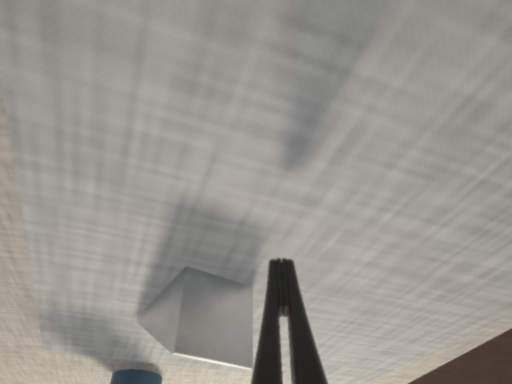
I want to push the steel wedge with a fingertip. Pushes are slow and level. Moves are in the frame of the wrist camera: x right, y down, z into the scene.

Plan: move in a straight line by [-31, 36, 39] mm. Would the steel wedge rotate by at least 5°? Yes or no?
No
